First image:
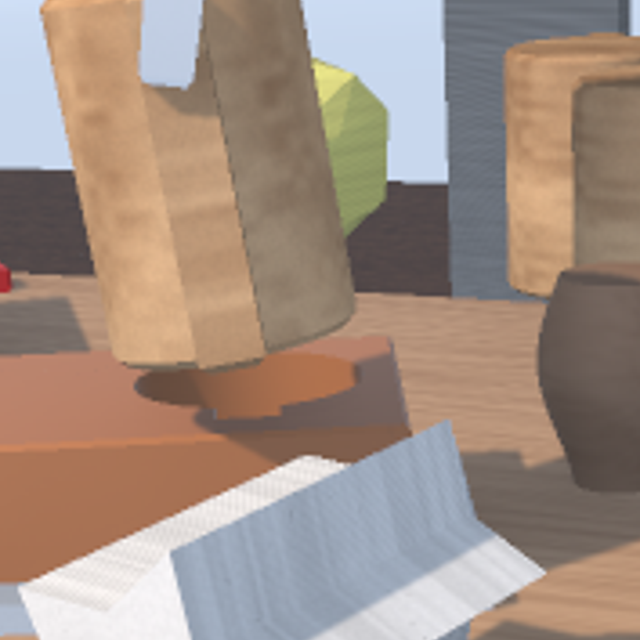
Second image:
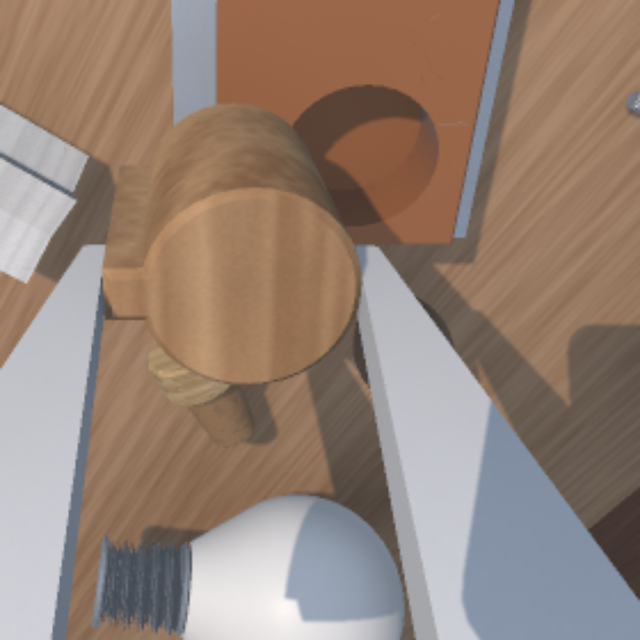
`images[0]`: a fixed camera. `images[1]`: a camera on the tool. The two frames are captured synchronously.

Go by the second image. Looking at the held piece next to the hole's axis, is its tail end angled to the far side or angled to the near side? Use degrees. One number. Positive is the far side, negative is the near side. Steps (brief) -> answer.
If it were straight, the held piece would be seen about 28° from end-on
It's seen about 21° from end-on
Its tail end leans 28 - 21 = 7° to the near side, so its leading end points to the far side
Final answer: -7
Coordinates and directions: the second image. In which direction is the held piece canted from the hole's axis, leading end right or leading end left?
left
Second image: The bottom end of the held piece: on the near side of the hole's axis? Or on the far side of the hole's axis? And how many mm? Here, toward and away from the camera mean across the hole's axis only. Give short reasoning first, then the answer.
The second image: leading end at (230, 182), hole at (359, 159)
The first image: leading end at (236, 339), hole at (248, 378)
Let g be the gap along the axis, d the offset away from the second image's camera, and s the offset to the right in the second image
s ≈ -26.3 mm
In the second image it looks -4.4 mm out along the axis: 0.48 g + 0.87 d + 0.14 s = -4.4
In the first image it looks 5.3 mm out along the axis: 0.97 g + 0.05 d + 0.23 s = 5.3
Solving: g = 12.1 mm, d = -7.5 mm
Final answer: near side, 7.5 mm
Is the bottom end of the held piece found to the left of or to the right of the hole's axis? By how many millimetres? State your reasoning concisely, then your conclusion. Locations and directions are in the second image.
Leading end at (230, 182), hole at (359, 159)
Gap along the axis ≈ 12.1 mm
Pushed straight in, it lands at (229, 155)
Its miss has a component of 127.0 px left
Scale that way ≈ 4.82 px/mm
Offset = 127.0 / 4.82 = 26.3 mm
Final answer: left, 26.3 mm
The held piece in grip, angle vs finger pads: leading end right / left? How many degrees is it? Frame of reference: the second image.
left, 2 deg
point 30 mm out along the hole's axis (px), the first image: (236, 166)
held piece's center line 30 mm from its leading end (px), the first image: (191, 109)
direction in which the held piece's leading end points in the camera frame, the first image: [0.19, 0.93, 0.31]
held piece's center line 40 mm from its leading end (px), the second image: (247, 274)
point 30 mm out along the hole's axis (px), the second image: (386, 234)
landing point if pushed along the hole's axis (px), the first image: (241, 428)
